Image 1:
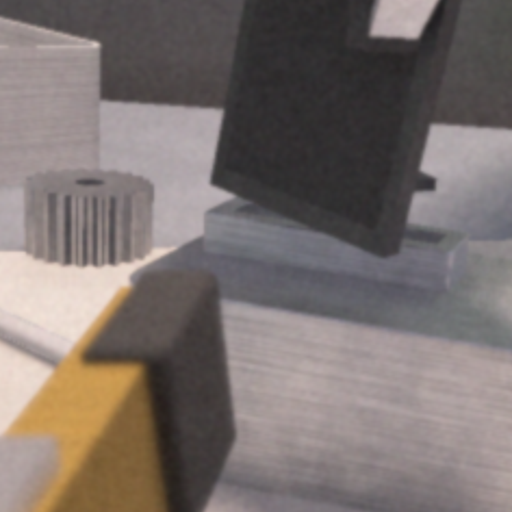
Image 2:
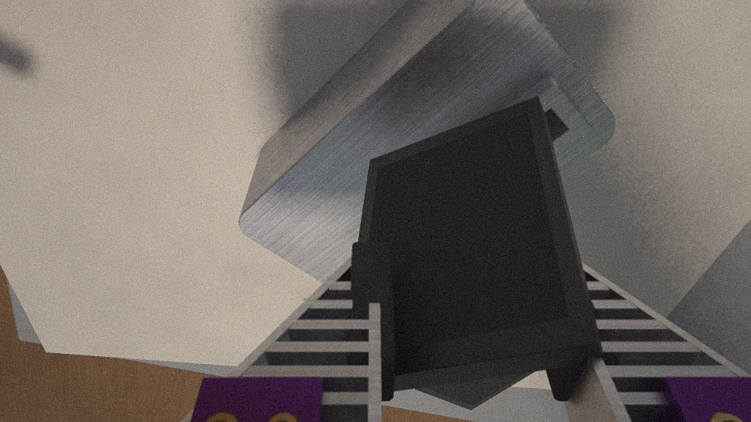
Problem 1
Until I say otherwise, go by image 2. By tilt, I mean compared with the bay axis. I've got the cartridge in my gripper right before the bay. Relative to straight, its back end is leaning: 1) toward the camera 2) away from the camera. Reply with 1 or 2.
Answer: 2
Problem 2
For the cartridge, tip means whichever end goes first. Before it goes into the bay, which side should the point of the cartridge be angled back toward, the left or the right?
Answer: It should be angled back toward the left.
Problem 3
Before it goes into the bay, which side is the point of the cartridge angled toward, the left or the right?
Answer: It's angled toward the right.
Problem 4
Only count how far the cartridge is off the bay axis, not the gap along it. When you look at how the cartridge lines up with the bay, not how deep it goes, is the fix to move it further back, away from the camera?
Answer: Yes
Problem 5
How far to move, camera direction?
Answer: 17.5 mm away from the camera.
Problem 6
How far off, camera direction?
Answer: 17.5 mm too close to the camera.
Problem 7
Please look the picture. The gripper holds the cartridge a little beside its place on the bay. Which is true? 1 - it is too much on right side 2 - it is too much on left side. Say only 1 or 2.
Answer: 2
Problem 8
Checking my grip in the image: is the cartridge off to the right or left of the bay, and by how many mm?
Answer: Left, 6.1 mm
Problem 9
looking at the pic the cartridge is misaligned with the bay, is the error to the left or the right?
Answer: to the left
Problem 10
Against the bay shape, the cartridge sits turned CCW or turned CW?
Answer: CW
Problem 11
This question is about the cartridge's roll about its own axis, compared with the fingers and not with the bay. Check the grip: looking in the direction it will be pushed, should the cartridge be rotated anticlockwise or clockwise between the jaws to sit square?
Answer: It should be rotated clockwise between the jaws.
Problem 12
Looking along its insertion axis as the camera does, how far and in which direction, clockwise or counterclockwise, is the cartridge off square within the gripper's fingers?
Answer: It's 30° counterclockwise off square in the fingers.
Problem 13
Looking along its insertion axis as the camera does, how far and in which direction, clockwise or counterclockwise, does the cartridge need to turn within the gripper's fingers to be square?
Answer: It needs to turn 30° clockwise in the fingers.
